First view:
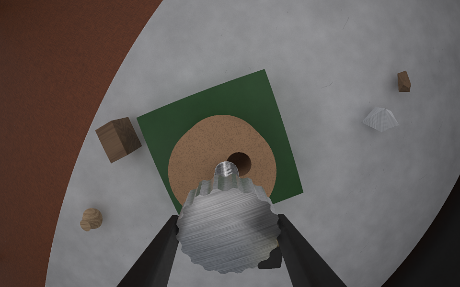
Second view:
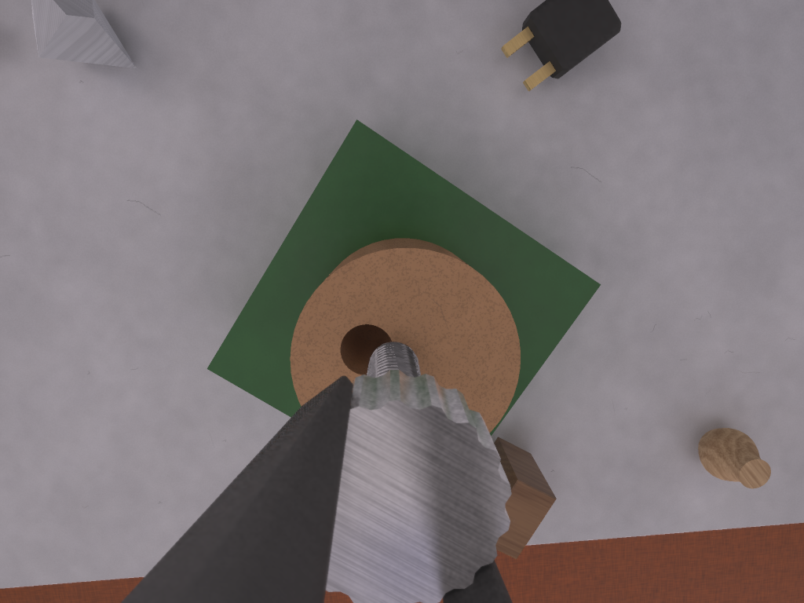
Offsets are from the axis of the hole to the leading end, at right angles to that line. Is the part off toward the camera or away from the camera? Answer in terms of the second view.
away from the camera
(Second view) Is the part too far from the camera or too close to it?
Too far from the camera, by 4.1 mm.
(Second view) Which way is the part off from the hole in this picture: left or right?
right
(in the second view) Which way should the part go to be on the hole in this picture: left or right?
left
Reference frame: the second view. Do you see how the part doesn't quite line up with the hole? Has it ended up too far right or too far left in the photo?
It's ended up too far right.
